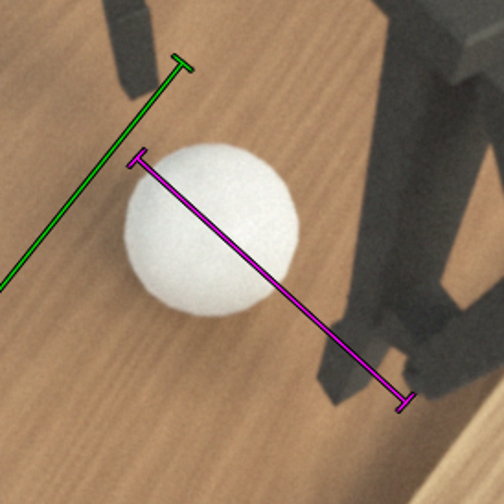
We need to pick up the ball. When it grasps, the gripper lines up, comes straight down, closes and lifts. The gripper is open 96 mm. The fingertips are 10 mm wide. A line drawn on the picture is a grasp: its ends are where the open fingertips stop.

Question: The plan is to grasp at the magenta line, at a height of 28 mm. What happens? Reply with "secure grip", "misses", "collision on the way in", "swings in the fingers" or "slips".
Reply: secure grip
